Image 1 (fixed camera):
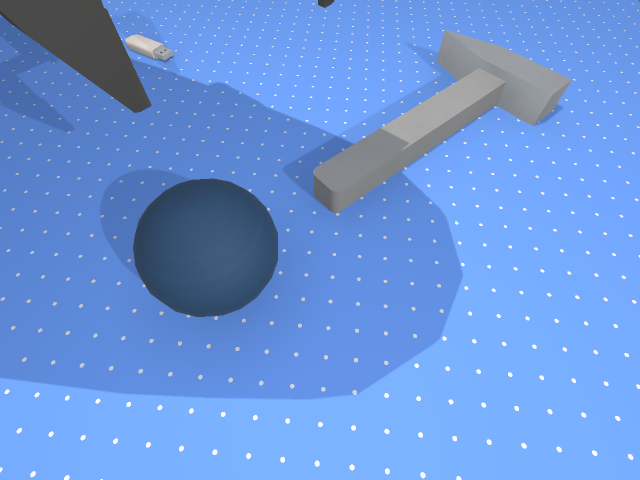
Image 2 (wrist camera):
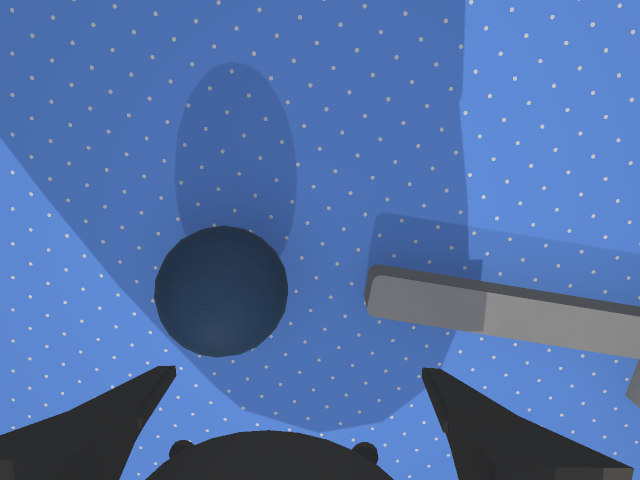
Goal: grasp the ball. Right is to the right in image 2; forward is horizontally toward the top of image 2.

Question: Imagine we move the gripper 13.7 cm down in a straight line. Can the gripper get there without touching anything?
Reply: No
